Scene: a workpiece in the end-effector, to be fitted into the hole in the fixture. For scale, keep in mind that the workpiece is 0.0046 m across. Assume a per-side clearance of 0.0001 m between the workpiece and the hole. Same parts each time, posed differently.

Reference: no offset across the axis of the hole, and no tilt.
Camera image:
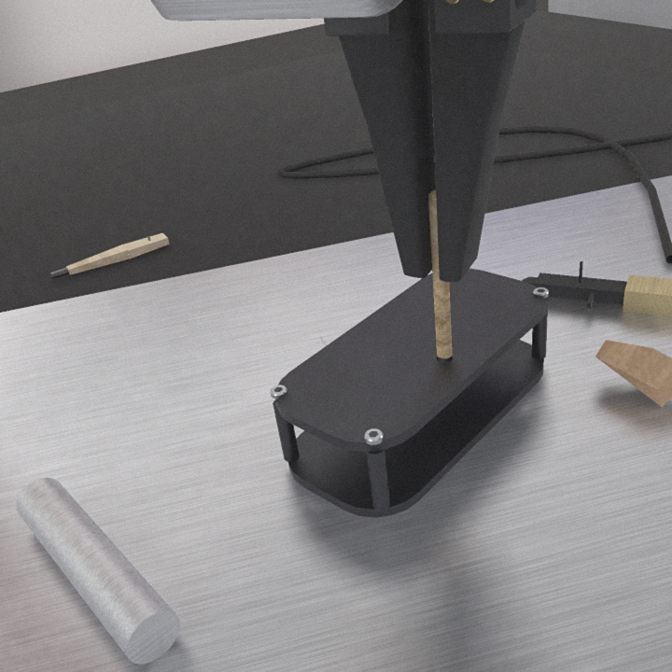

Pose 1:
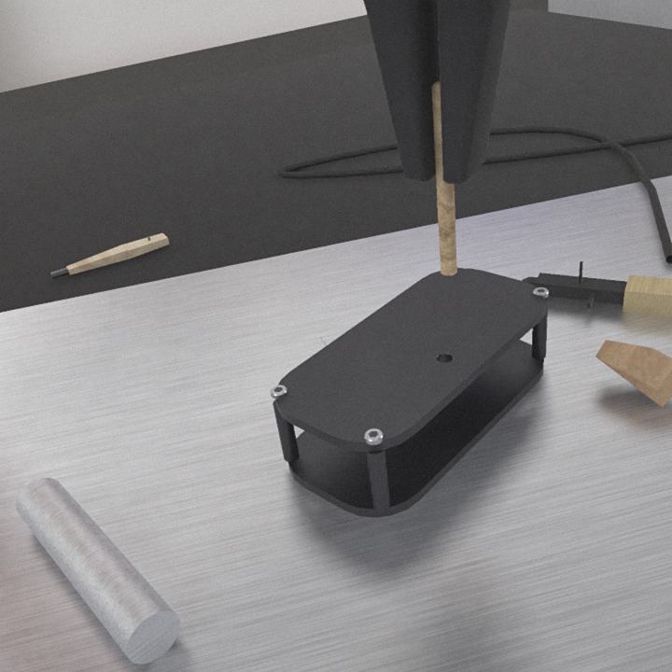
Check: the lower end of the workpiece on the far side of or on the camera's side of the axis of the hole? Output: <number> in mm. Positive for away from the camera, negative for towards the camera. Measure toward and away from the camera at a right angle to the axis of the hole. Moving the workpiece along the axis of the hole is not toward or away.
-1

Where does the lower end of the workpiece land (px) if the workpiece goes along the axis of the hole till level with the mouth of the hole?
[452, 359]

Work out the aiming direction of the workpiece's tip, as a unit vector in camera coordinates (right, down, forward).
[0.12, 0.84, 0.53]

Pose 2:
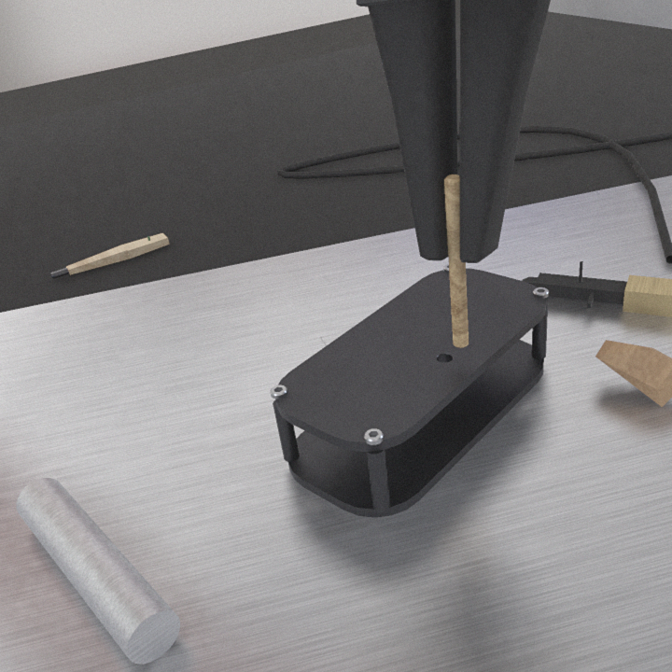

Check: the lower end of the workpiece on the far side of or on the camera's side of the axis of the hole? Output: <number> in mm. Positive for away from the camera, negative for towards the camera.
-2

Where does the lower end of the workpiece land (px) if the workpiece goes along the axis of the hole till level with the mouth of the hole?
[461, 360]

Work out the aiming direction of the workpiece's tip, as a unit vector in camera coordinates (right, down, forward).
[0.13, 0.83, 0.54]

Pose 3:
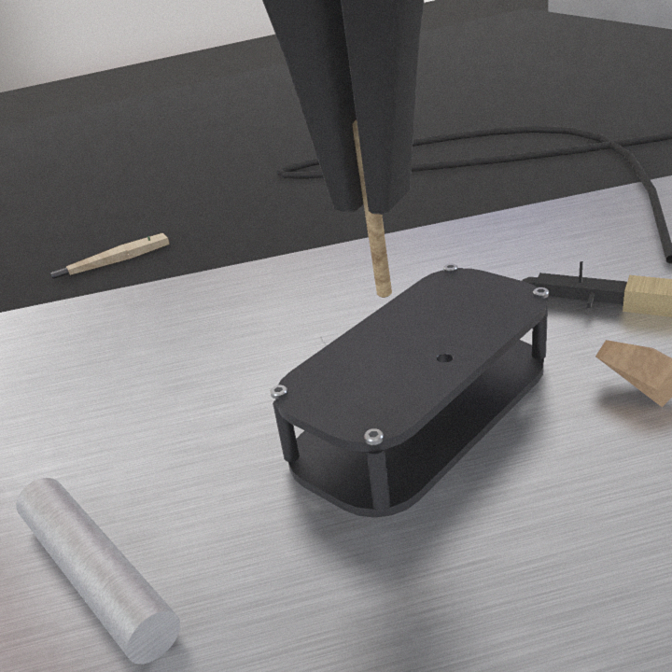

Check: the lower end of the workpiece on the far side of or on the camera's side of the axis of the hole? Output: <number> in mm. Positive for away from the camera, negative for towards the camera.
5

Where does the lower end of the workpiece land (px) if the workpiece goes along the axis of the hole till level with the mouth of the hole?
[390, 352]

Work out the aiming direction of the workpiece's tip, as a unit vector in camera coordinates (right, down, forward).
[0.15, 0.83, 0.54]

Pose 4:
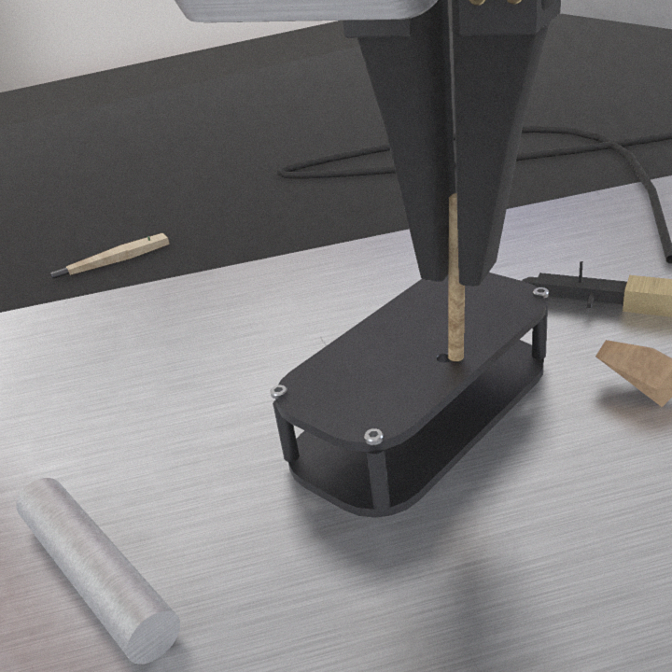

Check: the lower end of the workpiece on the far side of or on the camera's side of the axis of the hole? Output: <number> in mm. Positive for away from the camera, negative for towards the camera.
-1

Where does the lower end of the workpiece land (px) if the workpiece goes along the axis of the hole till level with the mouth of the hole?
[455, 359]

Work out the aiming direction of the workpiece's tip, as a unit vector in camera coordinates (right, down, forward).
[0.08, 0.83, 0.55]

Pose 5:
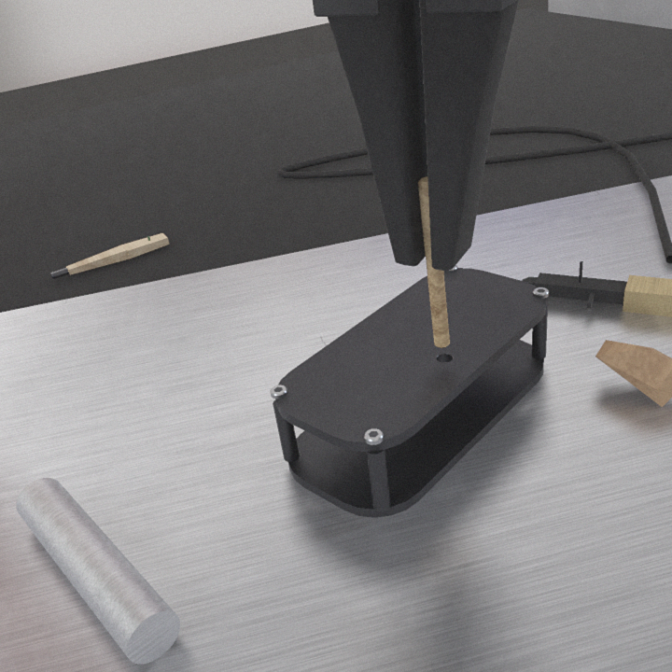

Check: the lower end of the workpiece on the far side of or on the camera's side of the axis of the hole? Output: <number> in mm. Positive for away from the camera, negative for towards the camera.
-1

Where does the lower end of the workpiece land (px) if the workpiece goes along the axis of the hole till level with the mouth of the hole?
[443, 360]

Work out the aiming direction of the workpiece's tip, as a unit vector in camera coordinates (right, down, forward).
[0.16, 0.82, 0.55]

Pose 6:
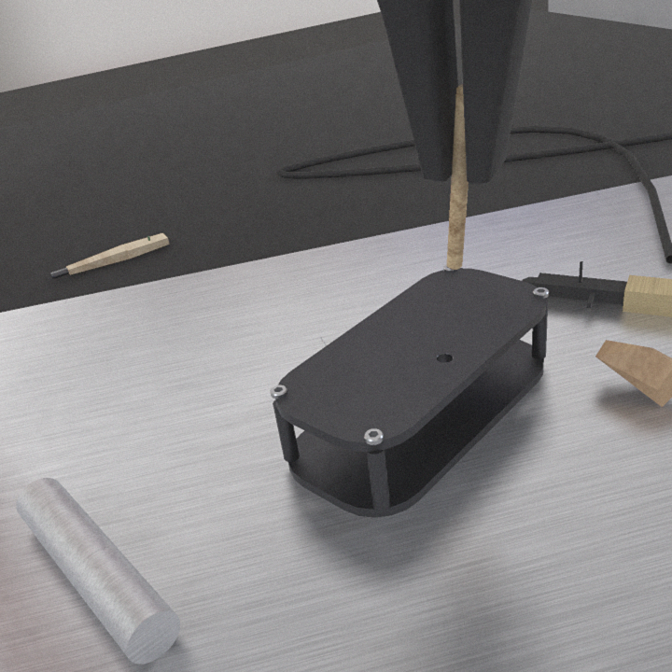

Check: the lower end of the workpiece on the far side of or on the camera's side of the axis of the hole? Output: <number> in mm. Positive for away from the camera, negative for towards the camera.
7

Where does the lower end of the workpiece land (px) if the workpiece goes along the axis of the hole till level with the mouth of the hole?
[457, 344]

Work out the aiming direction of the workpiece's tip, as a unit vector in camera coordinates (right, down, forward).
[0.04, 0.80, 0.59]

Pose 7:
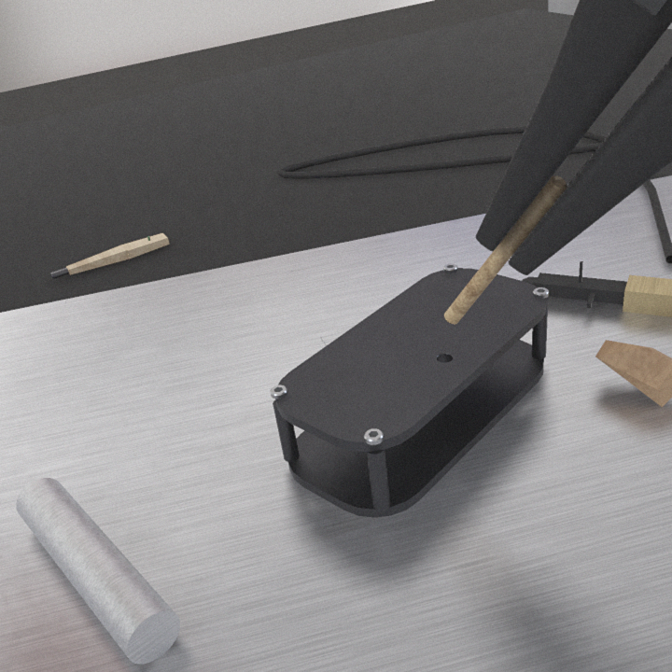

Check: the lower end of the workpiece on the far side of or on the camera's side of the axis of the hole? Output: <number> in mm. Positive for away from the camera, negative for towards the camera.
-4

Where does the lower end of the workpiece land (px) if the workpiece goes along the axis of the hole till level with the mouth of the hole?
[452, 364]

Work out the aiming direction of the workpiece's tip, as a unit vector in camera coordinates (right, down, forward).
[-0.40, 0.62, 0.68]
